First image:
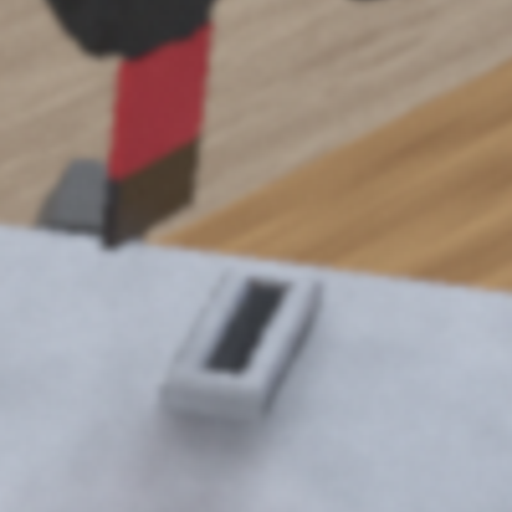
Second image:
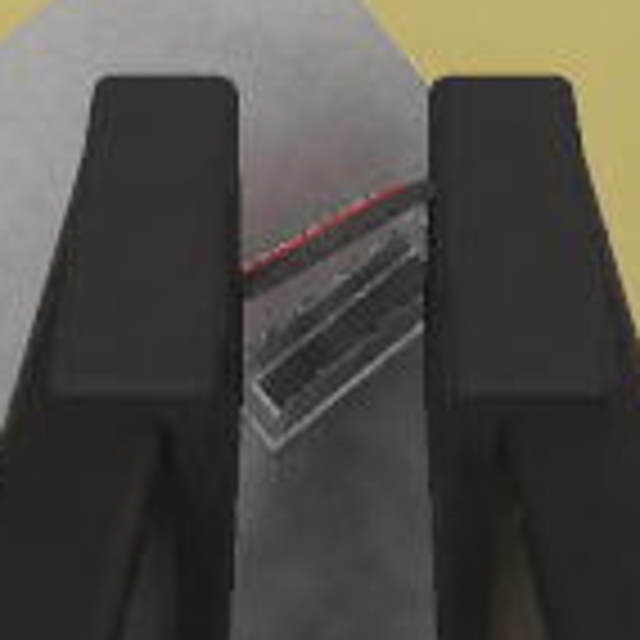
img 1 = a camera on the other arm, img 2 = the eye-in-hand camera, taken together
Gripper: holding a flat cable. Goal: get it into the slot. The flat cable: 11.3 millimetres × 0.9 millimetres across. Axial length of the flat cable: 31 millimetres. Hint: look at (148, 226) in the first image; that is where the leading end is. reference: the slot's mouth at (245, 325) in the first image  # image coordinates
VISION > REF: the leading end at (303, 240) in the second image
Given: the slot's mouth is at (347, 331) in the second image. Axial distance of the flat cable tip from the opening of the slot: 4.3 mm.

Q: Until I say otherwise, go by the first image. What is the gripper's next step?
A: Swing the flat cable's back end 6° nearer to the camera, pivoting on its leading end. Turn it 10° anticlockwise, as seen from its back end. Shift the flat cable 5.7 mm to the right and 2.6 mm nearer to the camera. Then push it straight in.
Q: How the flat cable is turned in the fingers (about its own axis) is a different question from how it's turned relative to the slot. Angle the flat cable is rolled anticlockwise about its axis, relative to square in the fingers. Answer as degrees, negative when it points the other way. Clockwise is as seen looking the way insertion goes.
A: 29
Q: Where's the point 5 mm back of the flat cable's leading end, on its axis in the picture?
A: (157, 135)
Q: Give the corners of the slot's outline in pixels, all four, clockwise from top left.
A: (250, 278), (288, 284), (239, 374), (200, 368)
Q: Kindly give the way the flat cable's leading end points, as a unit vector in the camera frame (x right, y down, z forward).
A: [-0.03, 0.89, 0.45]
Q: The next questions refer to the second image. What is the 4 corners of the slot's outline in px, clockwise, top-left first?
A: (255, 383), (417, 251), (438, 279), (277, 411)
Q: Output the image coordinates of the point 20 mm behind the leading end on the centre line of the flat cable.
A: (332, 238)
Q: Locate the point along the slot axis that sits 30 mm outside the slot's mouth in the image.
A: (351, 393)
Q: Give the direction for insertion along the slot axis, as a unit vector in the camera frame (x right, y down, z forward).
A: [0.00, 0.13, 0.99]
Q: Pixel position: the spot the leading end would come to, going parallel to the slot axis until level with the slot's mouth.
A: (304, 236)
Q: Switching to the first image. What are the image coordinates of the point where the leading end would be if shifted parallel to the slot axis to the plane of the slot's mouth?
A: (142, 299)
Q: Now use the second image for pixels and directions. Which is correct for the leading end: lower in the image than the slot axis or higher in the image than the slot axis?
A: Higher
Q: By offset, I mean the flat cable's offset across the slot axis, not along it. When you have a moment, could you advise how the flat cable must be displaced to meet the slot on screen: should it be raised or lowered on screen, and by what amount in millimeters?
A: Lowered, 5.6 mm
